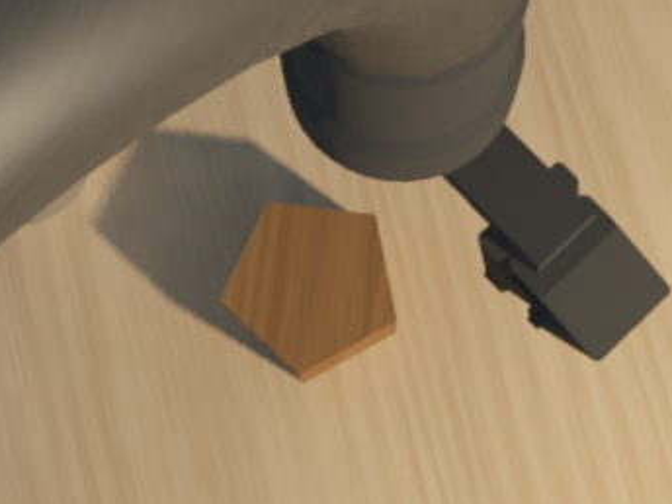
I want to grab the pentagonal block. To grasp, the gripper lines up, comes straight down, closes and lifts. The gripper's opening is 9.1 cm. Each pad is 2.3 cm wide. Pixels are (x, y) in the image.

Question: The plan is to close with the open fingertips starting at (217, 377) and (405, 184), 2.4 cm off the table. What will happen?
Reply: It's held firmly, and lifts cleanly.
